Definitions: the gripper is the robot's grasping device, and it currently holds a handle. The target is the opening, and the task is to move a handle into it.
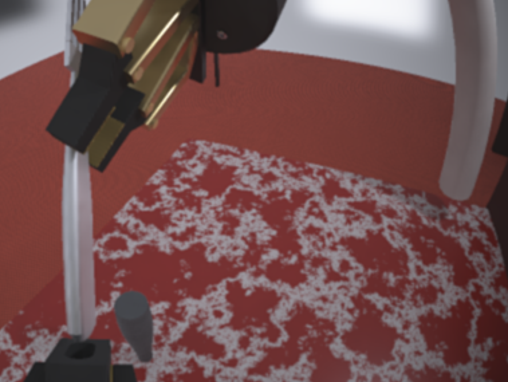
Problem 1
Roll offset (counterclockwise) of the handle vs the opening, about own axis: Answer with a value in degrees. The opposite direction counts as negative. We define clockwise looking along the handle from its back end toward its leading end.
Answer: -17

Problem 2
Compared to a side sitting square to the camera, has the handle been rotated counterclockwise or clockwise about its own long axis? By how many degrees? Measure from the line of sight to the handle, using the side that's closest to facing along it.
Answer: 25° clockwise

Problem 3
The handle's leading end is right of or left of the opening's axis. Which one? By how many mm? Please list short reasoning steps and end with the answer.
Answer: Leading end at (82, 336), opening at (80, 350)
Gap along the axis ≈ 4.4 mm
Pushed straight in, it lands at (83, 347)
Its miss has a component of 2.3 px right
Scale that way ≈ 2.78 px/mm
Offset = 2.3 / 2.78 = 0.8 mm
=> 0.8 mm right

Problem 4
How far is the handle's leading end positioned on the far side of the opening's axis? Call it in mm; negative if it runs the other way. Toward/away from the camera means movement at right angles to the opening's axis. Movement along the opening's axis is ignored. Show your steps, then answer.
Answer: Leading end at (82, 336), opening at (80, 350)
Gap along the axis ≈ 4.4 mm
Pushed straight in, it lands at (83, 347)
Its miss has a component of 2.1 px farther from the camera
Scale that way ≈ 0.85 px/mm
Offset = 2.1 / 0.85 = 2.5 mm
=> 2.5

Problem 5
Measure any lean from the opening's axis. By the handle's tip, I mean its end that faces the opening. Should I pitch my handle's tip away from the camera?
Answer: No.

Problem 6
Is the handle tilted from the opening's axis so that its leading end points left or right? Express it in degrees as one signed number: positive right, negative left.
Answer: 1

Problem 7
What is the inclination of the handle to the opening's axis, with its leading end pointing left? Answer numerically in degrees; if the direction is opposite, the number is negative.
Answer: -1

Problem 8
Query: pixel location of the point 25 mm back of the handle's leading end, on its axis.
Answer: (79, 271)

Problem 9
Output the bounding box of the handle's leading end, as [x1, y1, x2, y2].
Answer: [74, 332, 91, 341]
